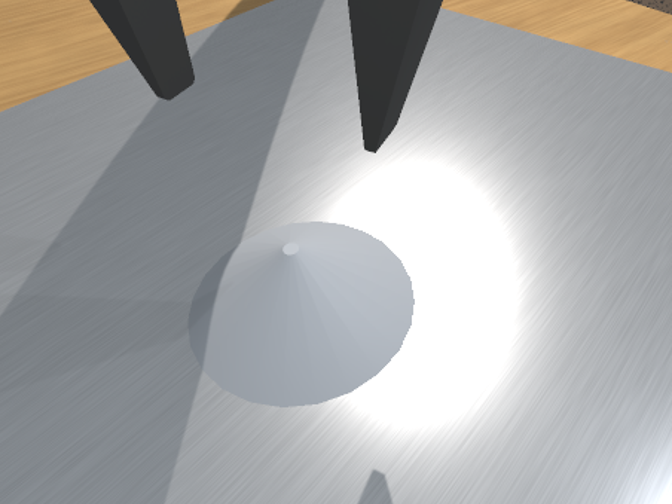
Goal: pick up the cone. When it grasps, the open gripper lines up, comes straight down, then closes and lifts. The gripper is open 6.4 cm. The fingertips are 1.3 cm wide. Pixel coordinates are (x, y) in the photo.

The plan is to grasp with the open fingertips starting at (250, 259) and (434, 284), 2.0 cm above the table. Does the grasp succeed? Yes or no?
No
